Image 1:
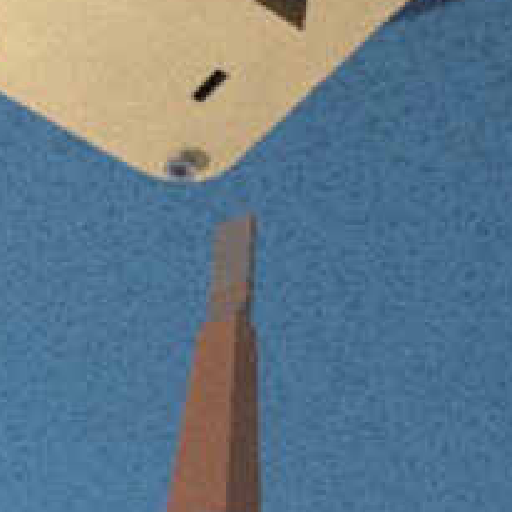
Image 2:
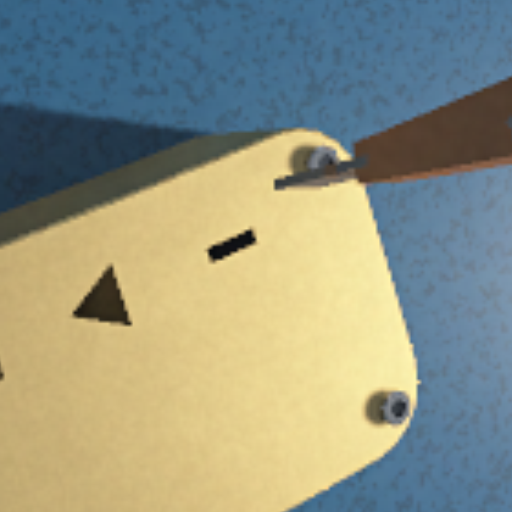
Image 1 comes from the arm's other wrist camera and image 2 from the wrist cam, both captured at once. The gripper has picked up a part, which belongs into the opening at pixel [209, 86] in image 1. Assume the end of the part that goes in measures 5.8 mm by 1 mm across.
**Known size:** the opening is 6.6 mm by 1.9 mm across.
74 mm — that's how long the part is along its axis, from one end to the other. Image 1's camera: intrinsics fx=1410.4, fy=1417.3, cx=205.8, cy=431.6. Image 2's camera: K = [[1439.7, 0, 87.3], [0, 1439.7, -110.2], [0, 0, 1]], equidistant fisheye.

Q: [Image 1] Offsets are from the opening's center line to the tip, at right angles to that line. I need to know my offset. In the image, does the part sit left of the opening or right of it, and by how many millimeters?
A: Right of it, 7 mm

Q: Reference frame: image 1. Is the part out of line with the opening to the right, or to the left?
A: right

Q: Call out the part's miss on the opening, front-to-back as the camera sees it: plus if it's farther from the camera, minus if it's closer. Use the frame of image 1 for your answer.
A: +3 mm

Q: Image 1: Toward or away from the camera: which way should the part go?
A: Toward the camera

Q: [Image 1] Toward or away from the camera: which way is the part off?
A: Away from the camera

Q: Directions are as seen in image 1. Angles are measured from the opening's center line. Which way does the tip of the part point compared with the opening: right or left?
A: Left

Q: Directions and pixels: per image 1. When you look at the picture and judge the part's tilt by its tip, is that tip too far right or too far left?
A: The tip is too far left.

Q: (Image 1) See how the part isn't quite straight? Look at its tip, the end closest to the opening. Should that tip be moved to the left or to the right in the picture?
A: Right

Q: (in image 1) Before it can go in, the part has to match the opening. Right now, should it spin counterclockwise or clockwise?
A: counterclockwise

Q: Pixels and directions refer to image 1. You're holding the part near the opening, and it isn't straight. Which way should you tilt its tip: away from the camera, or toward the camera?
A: away

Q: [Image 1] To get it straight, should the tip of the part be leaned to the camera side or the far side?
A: Lean it 3.2° to the far side.

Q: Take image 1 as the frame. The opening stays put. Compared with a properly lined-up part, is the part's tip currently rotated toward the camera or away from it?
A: The tip is rotated 3.2° toward the camera.
